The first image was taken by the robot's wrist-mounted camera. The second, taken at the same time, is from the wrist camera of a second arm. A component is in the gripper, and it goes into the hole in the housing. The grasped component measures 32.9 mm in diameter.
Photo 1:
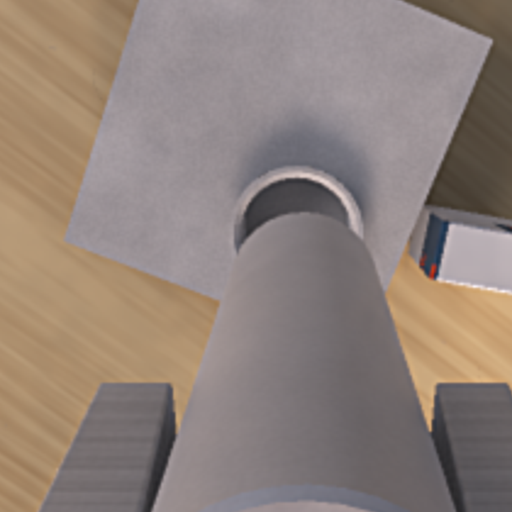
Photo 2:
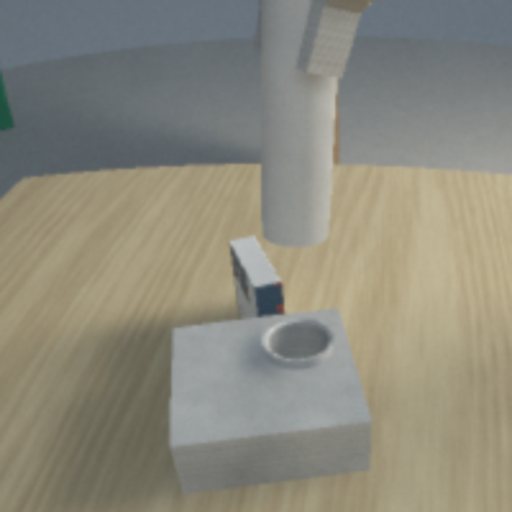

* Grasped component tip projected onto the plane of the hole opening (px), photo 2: [301, 334]
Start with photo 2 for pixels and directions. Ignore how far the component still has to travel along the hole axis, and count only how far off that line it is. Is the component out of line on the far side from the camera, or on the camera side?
On the far side from the camera, 3.4 mm.
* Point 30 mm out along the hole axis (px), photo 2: [295, 292]
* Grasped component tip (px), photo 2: [295, 232]
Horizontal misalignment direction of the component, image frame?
right
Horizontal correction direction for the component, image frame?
left
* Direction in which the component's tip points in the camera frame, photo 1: [0.00, -0.36, 0.93]
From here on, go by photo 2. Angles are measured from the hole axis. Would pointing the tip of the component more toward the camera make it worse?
Yes
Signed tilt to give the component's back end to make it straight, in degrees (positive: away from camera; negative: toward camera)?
-2°
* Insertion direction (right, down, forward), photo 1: [0.00, -0.28, 0.96]
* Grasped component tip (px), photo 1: [303, 286]
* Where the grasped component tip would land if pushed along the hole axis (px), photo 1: [303, 246]
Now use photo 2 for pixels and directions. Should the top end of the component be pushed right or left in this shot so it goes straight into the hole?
Left.
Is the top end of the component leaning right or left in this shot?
Right.
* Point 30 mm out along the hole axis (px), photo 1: [295, 250]
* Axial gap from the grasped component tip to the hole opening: 63.7 mm
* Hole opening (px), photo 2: [298, 337]
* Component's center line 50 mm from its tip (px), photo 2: [297, 136]
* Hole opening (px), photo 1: [296, 235]
